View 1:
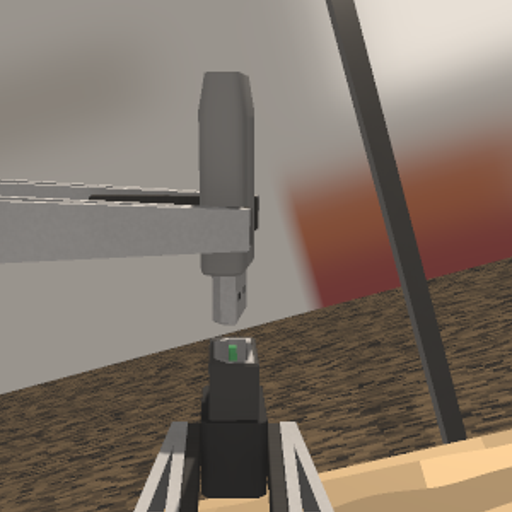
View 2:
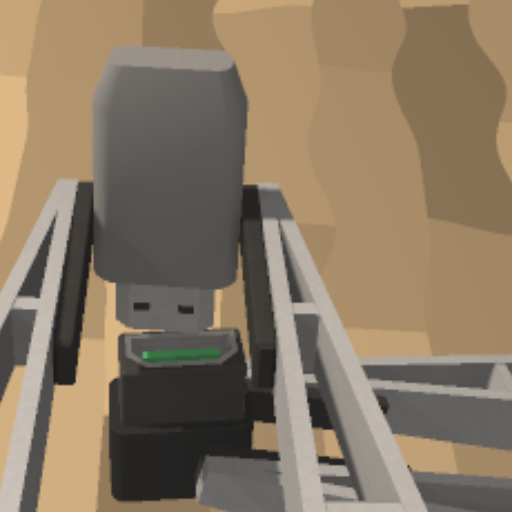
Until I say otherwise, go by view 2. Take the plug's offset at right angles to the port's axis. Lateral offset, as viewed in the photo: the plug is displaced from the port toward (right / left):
Left
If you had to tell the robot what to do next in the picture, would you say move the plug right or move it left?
I'd say move it right.
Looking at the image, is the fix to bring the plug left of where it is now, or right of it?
The fix is to bring it right.
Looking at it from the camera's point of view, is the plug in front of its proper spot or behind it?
front
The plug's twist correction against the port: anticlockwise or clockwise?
The twist correction is anticlockwise.
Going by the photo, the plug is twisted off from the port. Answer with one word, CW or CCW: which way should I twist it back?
CCW
